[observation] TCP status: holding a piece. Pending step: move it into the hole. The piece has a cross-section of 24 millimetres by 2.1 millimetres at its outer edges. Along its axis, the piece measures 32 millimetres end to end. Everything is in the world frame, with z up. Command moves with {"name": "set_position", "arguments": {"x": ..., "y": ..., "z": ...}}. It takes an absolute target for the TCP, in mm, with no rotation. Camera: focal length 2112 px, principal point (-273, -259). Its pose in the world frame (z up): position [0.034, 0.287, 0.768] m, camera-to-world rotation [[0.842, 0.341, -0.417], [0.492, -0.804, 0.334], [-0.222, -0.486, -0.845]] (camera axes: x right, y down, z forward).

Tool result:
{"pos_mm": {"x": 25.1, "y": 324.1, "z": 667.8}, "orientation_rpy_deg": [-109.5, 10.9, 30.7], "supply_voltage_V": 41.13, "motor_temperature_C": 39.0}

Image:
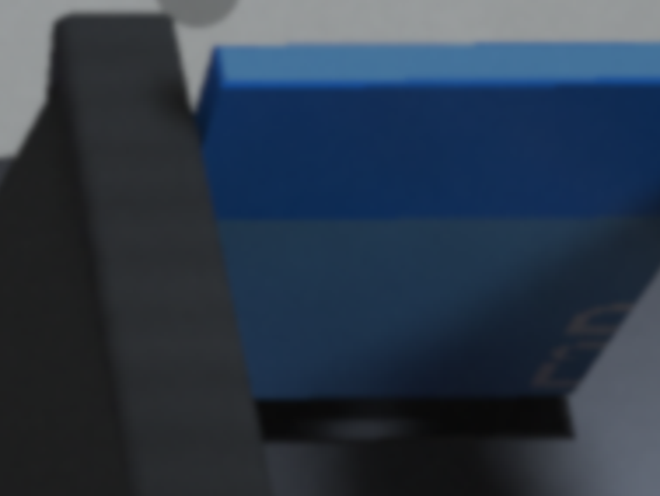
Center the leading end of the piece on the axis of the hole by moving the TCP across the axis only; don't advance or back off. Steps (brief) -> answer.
Now at {"x": 25.1, "y": 324.1, "z": 667.8}
Move by {"x": 0.3, "y": -0.2, "z": 0.0}
x: 25.1 + 0.3 = 25.4
y: 324.1 - 0.2 = 323.9
z: 667.8 + 0.0 = 667.8
Final answer: {"name": "set_position", "arguments": {"x": 25.4, "y": 323.9, "z": 667.8}}
